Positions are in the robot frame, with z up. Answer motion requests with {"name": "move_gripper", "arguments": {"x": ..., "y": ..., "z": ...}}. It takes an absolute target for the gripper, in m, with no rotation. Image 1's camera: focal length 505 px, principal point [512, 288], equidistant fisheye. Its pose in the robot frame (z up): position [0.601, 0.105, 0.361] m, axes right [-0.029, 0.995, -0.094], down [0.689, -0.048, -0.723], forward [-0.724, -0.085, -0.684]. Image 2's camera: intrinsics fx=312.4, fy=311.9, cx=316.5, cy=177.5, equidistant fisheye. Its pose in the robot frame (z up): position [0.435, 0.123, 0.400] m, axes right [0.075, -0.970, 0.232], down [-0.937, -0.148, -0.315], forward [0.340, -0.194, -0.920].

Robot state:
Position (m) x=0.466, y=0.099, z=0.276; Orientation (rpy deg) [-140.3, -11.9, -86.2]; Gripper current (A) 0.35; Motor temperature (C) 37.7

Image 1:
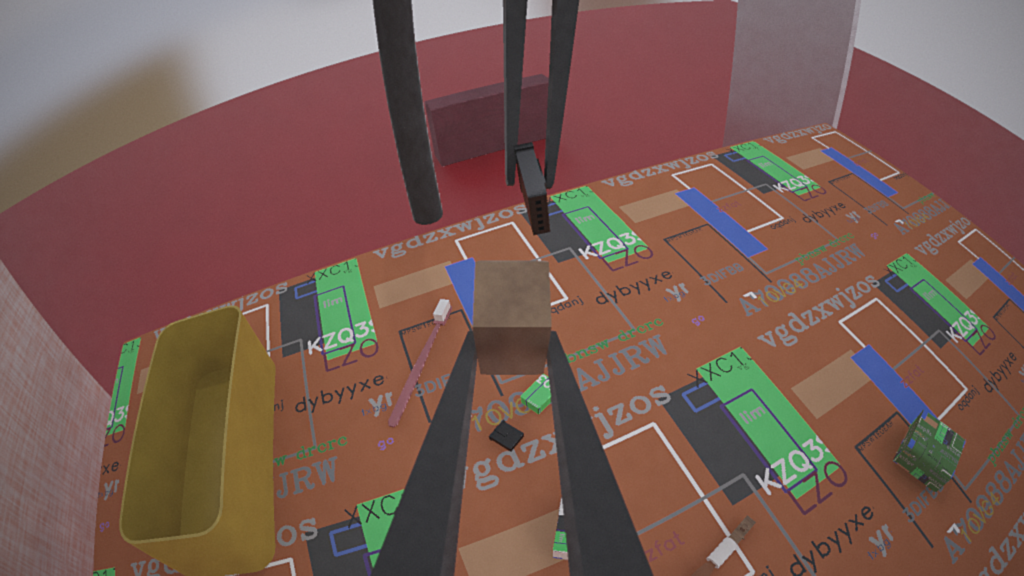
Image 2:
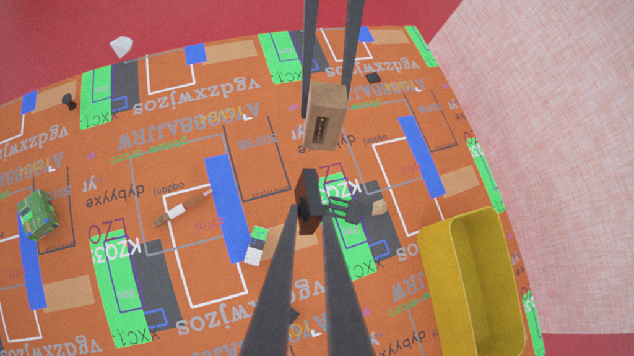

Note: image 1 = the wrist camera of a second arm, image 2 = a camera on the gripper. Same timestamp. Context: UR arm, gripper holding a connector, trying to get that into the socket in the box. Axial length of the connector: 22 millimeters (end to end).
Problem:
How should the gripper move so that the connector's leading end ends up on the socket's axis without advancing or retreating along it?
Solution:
{"name": "move_gripper", "arguments": {"x": 0.467, "y": 0.093, "z": 0.280}}
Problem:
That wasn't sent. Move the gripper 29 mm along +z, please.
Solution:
{"name": "move_gripper", "arguments": {"x": 0.466, "y": 0.099, "z": 0.305}}
